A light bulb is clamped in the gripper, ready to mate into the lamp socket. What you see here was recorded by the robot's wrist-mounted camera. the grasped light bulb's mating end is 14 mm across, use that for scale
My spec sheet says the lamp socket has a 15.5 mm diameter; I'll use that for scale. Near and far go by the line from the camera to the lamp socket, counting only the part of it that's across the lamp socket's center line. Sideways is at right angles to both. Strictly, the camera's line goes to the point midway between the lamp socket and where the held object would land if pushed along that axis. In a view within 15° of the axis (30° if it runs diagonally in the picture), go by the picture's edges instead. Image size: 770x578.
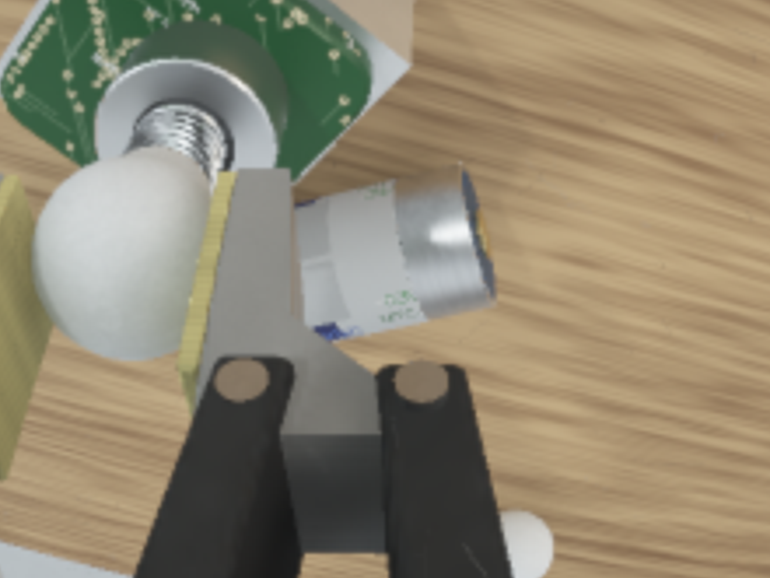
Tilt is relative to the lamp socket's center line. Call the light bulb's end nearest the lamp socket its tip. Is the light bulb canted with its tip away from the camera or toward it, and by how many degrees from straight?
Tip away from the camera, 2°

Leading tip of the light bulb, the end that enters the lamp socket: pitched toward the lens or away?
Away

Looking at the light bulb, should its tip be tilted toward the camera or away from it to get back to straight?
toward
